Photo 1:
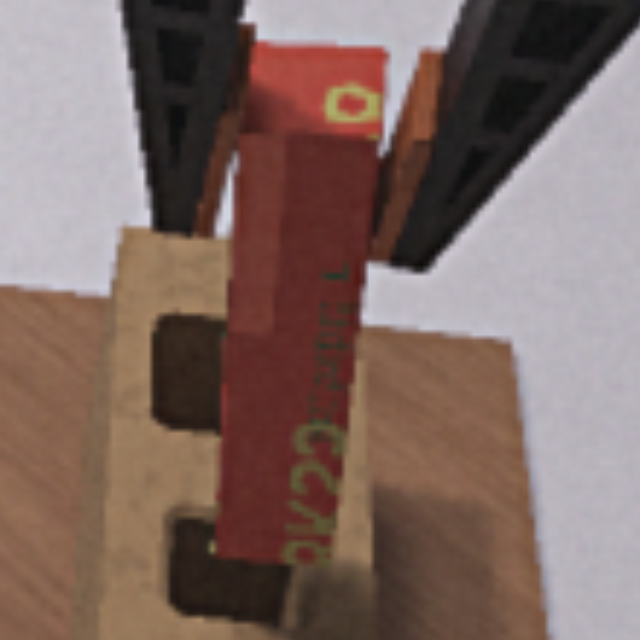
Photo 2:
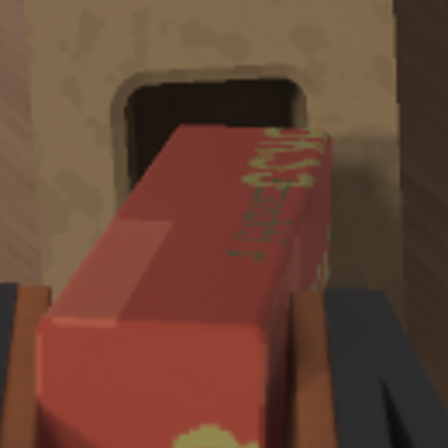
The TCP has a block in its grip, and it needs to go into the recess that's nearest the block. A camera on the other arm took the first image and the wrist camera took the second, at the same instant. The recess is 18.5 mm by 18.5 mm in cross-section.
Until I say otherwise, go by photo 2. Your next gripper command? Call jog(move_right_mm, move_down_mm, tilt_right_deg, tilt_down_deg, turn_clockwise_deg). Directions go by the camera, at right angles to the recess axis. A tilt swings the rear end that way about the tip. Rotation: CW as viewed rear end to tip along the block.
jog(-2.9, -1.9, 7, -5, -4)
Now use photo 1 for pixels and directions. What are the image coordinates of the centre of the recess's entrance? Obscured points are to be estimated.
[239, 564]
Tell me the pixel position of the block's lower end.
[276, 519]
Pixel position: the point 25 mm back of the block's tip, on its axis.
[287, 392]
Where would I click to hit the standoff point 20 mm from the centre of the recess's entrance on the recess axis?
[265, 461]
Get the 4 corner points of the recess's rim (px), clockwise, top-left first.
[172, 508], [306, 524], [308, 623], [169, 606]
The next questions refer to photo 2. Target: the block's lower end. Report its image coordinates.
[252, 204]
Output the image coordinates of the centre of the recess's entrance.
[219, 173]
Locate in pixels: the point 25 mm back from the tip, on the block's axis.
[225, 264]
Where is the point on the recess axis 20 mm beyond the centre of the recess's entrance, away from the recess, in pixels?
[223, 194]
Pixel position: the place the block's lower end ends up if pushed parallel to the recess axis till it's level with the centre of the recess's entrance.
[248, 192]
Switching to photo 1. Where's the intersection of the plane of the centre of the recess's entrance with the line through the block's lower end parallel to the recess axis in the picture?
[260, 578]
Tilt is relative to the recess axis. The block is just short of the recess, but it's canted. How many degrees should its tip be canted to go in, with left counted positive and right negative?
+6°
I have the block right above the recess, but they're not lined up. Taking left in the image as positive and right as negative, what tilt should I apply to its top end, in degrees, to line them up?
-6°
